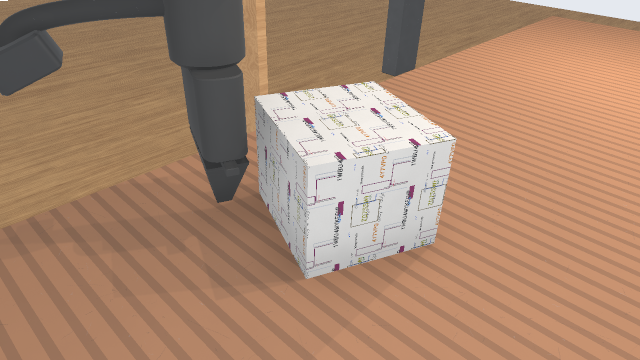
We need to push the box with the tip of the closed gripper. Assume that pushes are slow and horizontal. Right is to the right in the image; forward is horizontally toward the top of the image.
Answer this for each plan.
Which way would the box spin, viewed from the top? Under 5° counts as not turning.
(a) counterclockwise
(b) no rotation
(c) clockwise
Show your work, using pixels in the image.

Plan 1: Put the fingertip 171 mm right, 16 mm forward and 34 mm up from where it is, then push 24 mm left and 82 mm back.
Center of mass: (343, 169)
Path: (423, 159) to (411, 216)
Looking along the push, its line passes 59 mm left of the center of mass.
Pushing on the left turns it clockwise.
Answer: c
